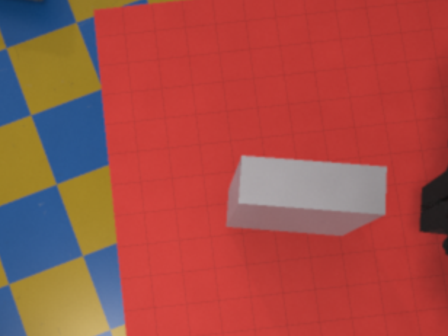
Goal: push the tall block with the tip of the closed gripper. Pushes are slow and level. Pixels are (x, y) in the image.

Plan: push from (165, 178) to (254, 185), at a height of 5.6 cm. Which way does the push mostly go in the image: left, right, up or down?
right

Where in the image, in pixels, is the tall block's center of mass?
(297, 200)

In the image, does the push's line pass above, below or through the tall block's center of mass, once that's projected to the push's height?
Through it

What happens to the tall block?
It slides along with almost no turn.
